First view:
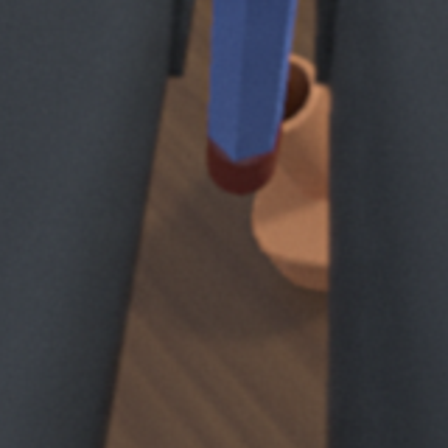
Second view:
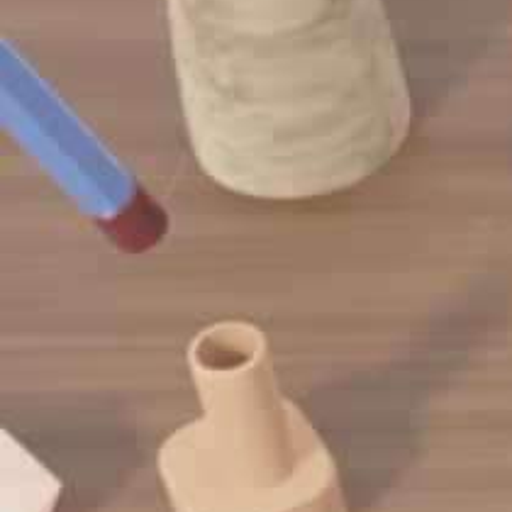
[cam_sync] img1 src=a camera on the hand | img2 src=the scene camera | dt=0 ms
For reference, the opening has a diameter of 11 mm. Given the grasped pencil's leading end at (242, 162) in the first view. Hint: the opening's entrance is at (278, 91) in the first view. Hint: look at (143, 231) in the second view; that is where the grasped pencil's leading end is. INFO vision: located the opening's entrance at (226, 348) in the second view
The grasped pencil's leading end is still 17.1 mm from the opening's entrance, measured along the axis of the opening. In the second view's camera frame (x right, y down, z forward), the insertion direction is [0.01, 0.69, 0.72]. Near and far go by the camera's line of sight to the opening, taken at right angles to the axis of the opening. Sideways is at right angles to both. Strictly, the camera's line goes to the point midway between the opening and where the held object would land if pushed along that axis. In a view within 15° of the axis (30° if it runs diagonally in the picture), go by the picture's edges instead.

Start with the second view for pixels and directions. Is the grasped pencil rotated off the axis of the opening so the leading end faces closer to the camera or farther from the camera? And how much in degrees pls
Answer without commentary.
Farther, 8°

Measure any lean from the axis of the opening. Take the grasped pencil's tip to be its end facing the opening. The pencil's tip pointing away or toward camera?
away

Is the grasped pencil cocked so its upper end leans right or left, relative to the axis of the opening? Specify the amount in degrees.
Left, 17°

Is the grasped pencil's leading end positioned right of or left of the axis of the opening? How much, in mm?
Left, 8 mm

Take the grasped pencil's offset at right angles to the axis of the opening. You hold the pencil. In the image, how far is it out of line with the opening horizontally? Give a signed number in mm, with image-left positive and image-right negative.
+8 mm

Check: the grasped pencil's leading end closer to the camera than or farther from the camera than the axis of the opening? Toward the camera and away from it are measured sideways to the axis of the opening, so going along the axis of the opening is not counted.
Farther

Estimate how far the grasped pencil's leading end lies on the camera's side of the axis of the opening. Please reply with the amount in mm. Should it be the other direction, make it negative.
-16

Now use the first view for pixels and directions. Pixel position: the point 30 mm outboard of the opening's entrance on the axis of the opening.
(221, 7)

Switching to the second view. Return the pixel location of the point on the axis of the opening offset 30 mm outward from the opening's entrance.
(190, 225)

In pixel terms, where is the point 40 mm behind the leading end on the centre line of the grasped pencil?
(25, 105)

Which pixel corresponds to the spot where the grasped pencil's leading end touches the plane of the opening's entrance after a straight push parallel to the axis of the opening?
(164, 299)

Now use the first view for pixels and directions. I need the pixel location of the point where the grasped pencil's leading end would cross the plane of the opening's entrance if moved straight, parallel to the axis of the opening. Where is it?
(274, 203)
